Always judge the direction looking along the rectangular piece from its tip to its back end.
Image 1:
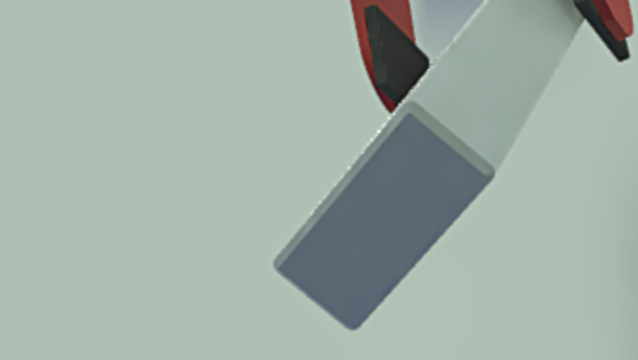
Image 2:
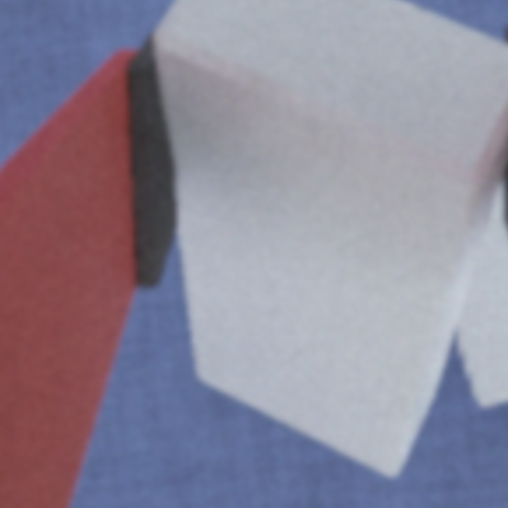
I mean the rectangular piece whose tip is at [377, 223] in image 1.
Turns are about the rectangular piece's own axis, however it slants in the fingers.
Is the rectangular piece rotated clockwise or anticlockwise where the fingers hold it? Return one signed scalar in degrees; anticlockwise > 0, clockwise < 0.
+27

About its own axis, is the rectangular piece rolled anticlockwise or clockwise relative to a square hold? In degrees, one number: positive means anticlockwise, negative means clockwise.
+27
